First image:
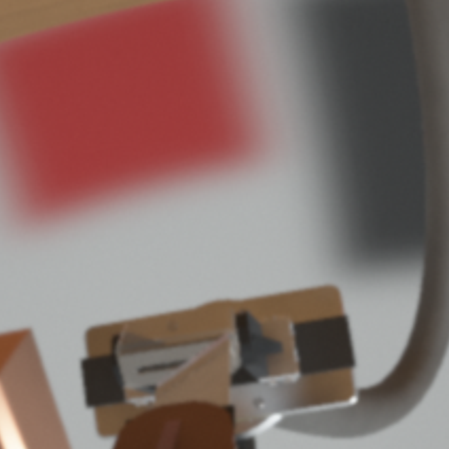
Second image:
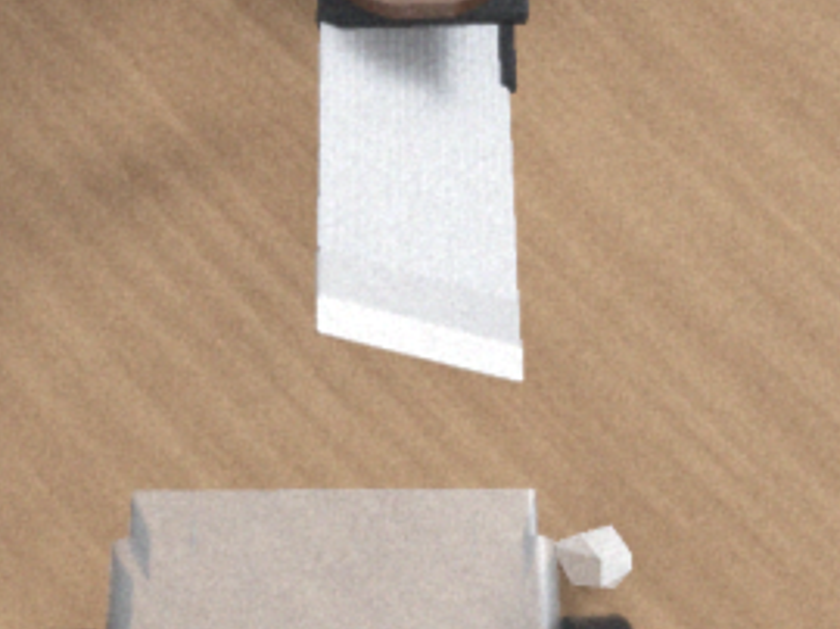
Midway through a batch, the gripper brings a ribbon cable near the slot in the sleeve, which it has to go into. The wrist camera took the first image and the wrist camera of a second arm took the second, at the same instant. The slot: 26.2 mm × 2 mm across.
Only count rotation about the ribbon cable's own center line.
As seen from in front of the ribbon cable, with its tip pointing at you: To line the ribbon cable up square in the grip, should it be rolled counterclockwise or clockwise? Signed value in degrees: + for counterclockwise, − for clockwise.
28

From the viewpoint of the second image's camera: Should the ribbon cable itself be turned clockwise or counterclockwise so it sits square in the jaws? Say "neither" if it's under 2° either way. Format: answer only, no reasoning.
counterclockwise
